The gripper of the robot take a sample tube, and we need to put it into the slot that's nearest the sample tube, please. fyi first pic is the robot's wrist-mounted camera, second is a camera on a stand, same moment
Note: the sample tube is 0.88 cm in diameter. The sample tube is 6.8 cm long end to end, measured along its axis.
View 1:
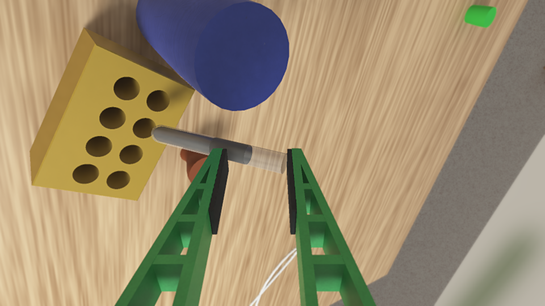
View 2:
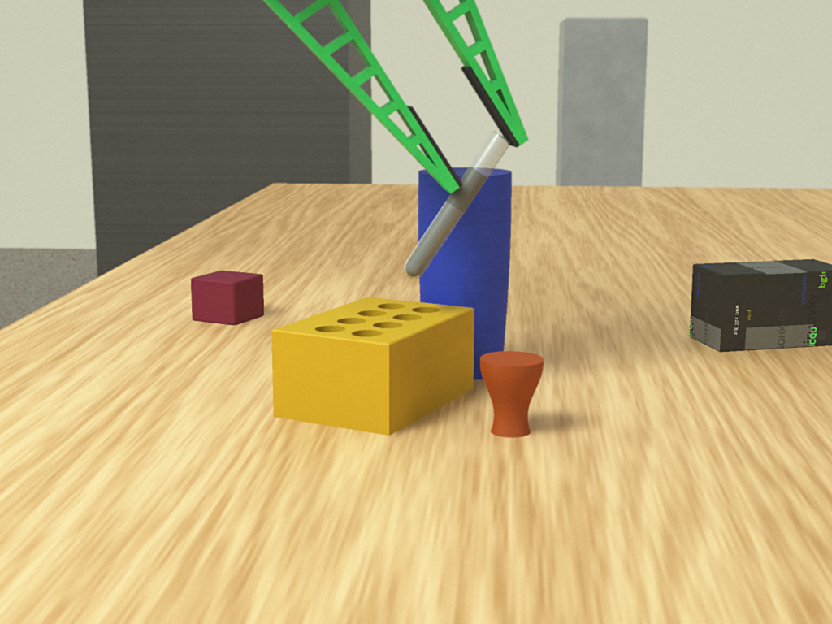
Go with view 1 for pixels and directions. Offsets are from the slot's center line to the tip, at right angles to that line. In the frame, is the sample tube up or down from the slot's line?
It's up from the line in the frame.

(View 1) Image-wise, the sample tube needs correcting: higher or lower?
Lower

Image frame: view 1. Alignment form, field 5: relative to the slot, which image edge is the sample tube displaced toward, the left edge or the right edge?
Right edge

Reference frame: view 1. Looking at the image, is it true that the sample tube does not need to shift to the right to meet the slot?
Yes

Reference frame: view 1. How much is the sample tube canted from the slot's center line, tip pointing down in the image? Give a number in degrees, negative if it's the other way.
0

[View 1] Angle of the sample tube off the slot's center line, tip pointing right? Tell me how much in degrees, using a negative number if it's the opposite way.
-34
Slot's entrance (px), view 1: [144, 128]
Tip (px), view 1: [153, 132]
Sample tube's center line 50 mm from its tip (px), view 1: [245, 154]
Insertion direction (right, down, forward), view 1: [-0.55, -0.47, 0.69]
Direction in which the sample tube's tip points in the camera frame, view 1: [-0.93, -0.22, 0.31]
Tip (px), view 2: [408, 277]
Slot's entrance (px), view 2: [407, 317]
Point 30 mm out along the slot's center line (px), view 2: [407, 244]
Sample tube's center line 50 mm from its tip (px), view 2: [476, 174]
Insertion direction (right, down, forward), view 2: [0.00, 0.98, 0.21]
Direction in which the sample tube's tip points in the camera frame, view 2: [-0.55, 0.83, 0.08]
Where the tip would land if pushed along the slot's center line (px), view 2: [408, 314]
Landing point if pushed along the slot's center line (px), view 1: [144, 119]

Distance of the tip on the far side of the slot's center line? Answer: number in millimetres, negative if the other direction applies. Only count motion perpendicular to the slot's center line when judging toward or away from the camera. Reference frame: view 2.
5.2

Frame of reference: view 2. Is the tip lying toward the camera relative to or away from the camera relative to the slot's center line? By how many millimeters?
Away, 5.2 mm
